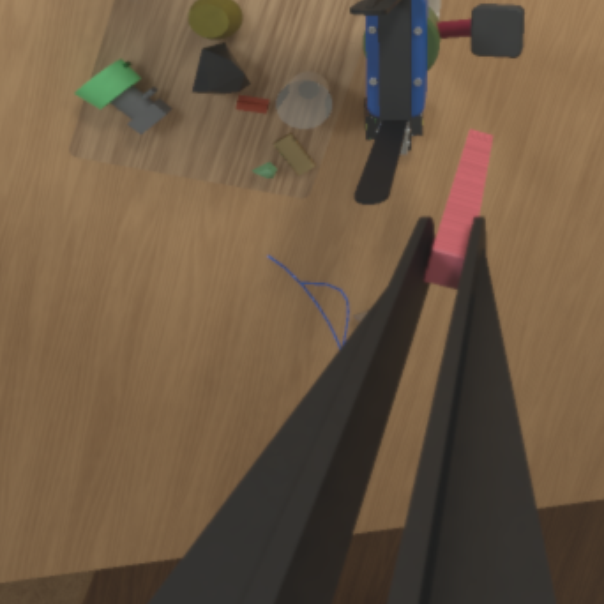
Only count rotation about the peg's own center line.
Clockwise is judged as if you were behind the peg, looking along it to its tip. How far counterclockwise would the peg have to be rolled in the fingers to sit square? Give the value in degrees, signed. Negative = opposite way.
18
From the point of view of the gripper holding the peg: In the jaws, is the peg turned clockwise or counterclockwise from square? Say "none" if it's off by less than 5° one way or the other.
Clockwise
